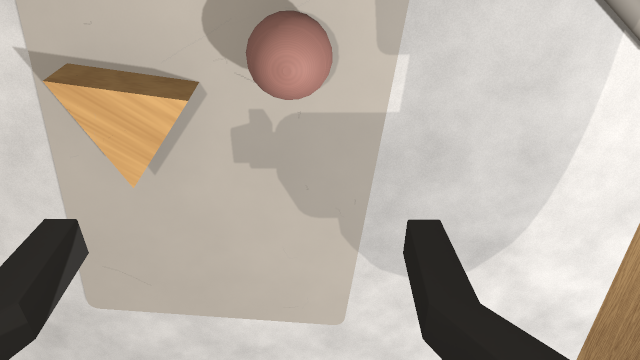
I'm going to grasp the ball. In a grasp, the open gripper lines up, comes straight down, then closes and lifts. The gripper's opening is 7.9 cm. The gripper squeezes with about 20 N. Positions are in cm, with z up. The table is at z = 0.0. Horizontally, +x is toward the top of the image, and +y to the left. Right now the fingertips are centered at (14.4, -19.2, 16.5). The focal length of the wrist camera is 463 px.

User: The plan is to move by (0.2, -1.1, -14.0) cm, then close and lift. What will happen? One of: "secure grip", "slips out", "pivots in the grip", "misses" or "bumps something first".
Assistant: secure grip

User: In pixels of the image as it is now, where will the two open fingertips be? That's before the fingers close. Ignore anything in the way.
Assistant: (224, 50) and (382, 51)
